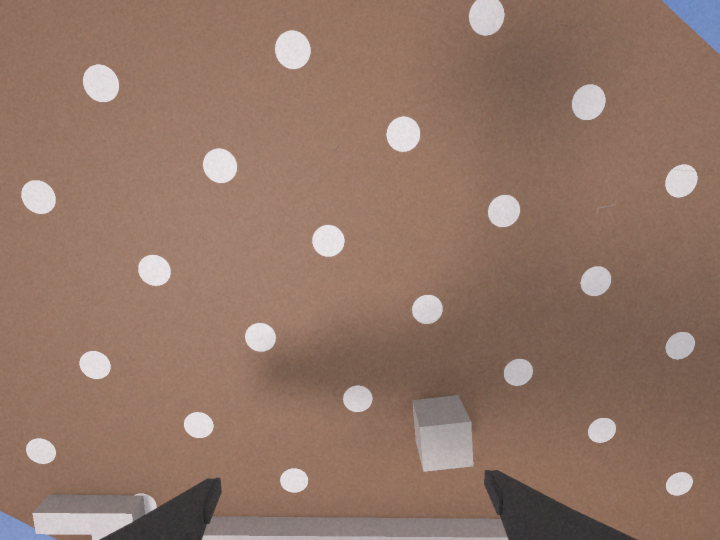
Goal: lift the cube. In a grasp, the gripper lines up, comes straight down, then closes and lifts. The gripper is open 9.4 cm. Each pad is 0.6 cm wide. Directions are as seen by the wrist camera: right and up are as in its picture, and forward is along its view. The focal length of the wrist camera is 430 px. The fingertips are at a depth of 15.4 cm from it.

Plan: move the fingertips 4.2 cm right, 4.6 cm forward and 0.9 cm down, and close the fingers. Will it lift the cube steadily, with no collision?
No.

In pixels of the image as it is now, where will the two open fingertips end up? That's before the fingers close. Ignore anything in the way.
(344, 454) and (545, 449)

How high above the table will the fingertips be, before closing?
2.7 cm

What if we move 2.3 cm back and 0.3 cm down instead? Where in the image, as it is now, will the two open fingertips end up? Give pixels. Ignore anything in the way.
(196, 533) and (505, 523)

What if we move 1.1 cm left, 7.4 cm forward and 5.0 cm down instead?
(245, 509) and (423, 504)
